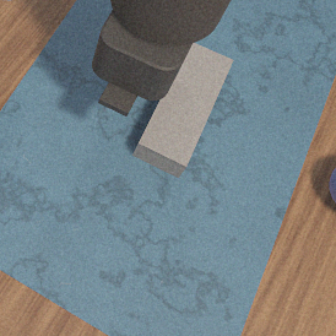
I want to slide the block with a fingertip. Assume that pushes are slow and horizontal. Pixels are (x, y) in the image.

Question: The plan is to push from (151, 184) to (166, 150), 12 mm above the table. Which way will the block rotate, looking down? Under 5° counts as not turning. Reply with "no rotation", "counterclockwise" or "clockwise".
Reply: no rotation

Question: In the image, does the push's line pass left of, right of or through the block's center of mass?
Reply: Through it

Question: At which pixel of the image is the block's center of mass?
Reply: (184, 106)

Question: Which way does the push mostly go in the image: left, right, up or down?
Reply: up
